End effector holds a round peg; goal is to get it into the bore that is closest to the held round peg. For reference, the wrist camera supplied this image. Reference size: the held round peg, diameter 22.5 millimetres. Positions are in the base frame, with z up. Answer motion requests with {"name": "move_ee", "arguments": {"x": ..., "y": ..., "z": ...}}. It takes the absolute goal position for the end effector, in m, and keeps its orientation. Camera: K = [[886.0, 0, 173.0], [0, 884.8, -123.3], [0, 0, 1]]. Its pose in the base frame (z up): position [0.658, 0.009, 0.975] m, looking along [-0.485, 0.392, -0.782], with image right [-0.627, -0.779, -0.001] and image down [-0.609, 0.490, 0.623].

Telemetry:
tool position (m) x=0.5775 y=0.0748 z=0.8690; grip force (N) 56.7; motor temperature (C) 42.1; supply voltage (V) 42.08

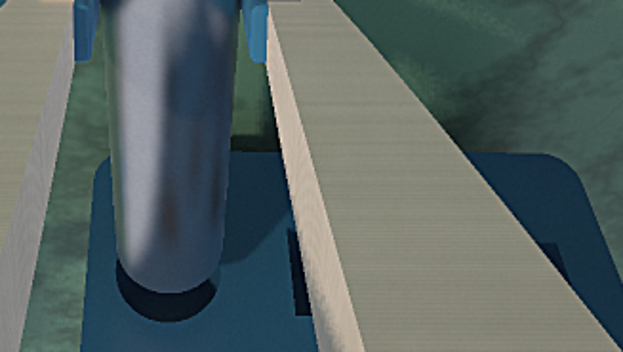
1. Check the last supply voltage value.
42.08 V

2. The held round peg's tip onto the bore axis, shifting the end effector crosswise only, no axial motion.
{"name": "move_ee", "arguments": {"x": 0.5777, "y": 0.0750, "z": 0.8690}}
